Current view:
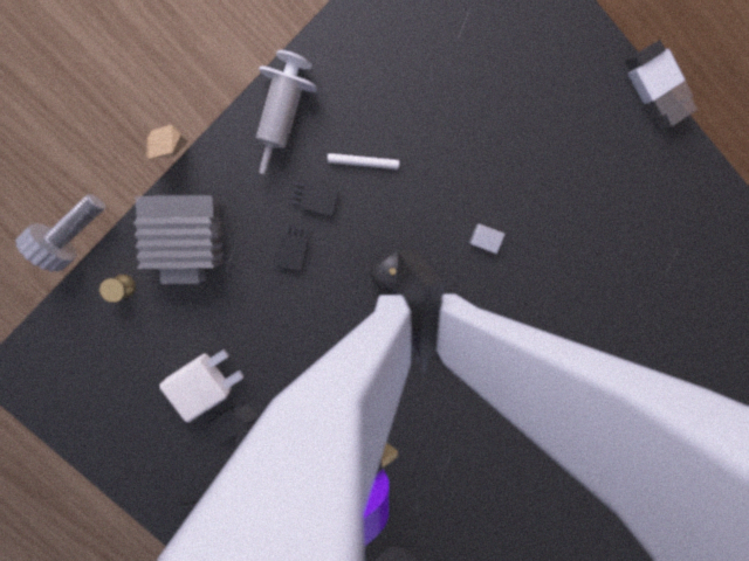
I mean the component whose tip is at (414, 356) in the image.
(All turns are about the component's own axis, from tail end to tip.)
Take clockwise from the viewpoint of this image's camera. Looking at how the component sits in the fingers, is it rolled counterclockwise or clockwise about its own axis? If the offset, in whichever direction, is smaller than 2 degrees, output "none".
counterclockwise
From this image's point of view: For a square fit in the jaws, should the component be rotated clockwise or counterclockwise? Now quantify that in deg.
clockwise, 16.5 degrees
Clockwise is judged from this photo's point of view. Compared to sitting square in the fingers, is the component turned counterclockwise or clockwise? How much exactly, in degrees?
counterclockwise, 16.5 degrees
